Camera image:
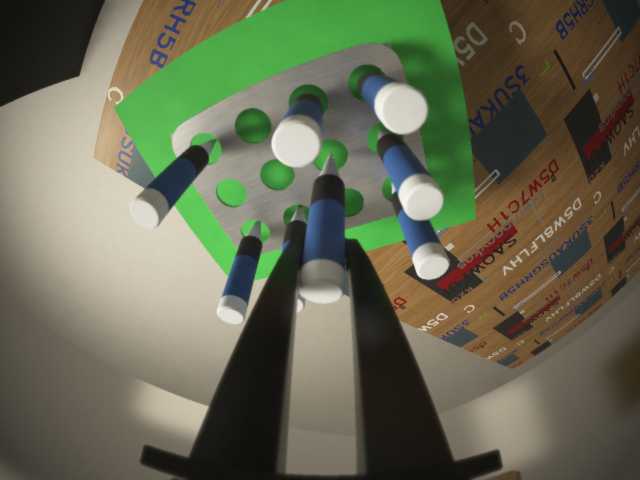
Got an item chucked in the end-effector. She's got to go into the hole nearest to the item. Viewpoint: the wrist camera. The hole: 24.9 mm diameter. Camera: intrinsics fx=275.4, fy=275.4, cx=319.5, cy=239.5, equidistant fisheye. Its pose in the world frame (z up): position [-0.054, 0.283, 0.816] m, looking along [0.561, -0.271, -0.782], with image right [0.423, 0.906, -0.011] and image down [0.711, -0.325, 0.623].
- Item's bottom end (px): [331, 154]
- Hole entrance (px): [329, 156]
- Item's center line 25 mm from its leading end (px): [329, 174]
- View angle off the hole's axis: 21°
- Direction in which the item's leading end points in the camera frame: [0.06, -0.73, 0.68]
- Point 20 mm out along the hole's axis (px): [330, 168]
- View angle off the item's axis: 29°
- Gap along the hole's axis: 2.0 mm
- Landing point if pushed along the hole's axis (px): [330, 153]
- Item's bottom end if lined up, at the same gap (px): [330, 157]
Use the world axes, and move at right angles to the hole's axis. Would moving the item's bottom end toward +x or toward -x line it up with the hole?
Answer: +x
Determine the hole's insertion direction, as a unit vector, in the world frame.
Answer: [0.00, 0.00, -1.00]
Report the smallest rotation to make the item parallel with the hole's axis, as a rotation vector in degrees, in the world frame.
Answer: [-6, -6, 0]
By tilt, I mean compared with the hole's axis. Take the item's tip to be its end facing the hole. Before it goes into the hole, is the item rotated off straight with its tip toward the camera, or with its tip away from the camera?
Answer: It's rotated with its tip toward the camera.
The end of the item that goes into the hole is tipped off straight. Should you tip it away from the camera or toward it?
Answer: away
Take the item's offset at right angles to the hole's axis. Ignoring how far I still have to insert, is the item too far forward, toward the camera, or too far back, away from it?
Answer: It's too far forward.
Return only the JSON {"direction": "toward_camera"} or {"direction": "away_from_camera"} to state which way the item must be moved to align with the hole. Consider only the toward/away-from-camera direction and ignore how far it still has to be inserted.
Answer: {"direction": "away_from_camera"}
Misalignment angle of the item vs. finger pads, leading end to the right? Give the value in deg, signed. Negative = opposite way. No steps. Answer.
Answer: 3
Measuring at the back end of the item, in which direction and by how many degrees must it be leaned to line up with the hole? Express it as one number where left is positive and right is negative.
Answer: -4°
